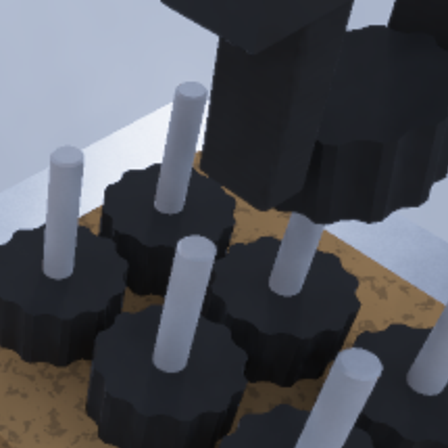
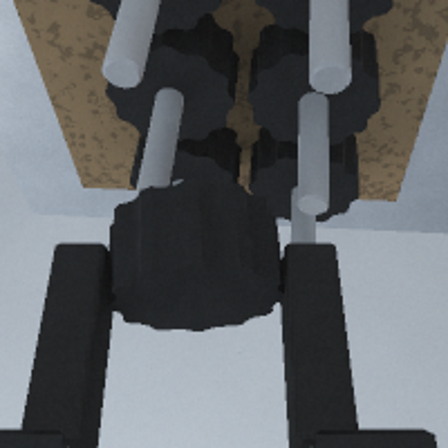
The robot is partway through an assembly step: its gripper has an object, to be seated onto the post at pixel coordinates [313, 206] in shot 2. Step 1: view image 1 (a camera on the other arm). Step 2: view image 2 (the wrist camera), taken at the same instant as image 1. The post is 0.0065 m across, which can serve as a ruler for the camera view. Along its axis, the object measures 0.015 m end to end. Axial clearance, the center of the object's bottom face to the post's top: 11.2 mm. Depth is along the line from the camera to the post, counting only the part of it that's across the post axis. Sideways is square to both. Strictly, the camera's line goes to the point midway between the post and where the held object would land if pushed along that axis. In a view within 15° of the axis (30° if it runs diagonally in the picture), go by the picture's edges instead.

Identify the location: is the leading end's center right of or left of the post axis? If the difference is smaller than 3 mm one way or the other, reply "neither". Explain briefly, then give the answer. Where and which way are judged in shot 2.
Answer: Leading end at x=193, y=224, post at x=313, y=206
Gap along the axis ≈ 11.2 mm
Pushed straight on, it lands at x=200, y=176
Its miss has a component of 114.8 px left
Scale that way ≈ 5.12 px/mm
Offset = 114.8 / 5.12 = 22.4 mm
Answer: Left
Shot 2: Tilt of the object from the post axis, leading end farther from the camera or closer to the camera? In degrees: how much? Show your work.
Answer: If it were straight, the object would be seen about 56° from end-on
It's seen about 61° from end-on
Its back end leans 61 - 56 = 5° farther from the camera, so its leading end points closer to the camera
Answer: 5 degrees closer
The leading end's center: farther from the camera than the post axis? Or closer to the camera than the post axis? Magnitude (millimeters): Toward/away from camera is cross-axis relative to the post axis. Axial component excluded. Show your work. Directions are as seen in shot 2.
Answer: Shot 2: leading end at x=193, y=224, post at x=313, y=206
Shot 1: leading end at x=344, y=162, post at x=197, y=246
Let g be the gap along the axis, d the offset away from shot 2's camera, and s the offset to the right in shot 2
s ≈ -22.4 mm
In shot 2 it looks 3.1 mm out along the axis: 0.8 g + 0.59 d + 0.07 s = 3.1
In shot 1 it looks 19.4 mm across the axis (right is positive): -0.8 d - 0.6 s = 19.4
Solving: g = 11.3 mm, d = -7.4 mm
Answer: 7.4 mm closer
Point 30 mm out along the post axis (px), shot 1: x=235, y=88
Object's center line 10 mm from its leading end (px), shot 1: x=351, y=110
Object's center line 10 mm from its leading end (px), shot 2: x=196, y=274
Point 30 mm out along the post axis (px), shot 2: x=312, y=347
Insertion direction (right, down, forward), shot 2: [0.09, -0.82, 0.57]
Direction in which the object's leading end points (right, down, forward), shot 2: [-0.07, -0.88, 0.48]
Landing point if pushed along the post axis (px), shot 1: x=324, y=216
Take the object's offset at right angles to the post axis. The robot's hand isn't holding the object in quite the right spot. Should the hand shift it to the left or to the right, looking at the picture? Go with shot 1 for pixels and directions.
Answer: It should shift it to the left.
